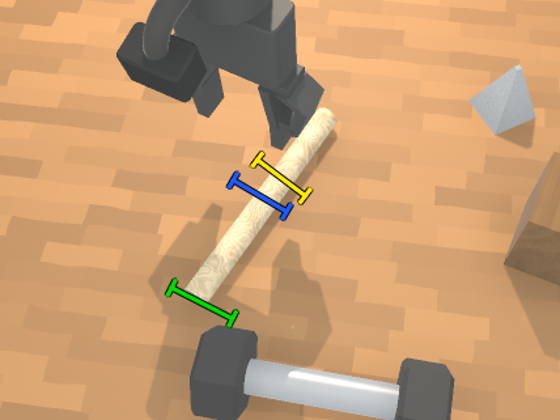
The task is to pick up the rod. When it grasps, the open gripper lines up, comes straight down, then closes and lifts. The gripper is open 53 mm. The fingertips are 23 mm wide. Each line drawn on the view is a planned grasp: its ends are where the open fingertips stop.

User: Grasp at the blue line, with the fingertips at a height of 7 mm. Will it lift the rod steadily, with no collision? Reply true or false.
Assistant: true
